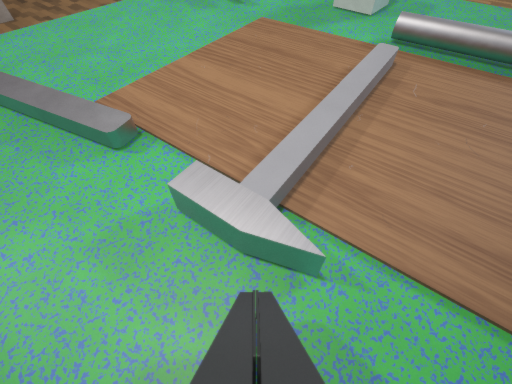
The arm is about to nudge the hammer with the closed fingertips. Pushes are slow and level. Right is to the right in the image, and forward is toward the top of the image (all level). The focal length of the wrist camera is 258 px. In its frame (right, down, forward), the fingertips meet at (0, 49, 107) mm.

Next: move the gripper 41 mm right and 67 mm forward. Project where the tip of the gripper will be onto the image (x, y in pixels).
(327, 185)

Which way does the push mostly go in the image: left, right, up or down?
up

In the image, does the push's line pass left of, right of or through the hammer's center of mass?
Right of it

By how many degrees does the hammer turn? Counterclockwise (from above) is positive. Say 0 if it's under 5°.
45

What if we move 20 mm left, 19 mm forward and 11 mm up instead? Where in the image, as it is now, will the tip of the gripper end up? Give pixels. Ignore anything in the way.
(208, 254)
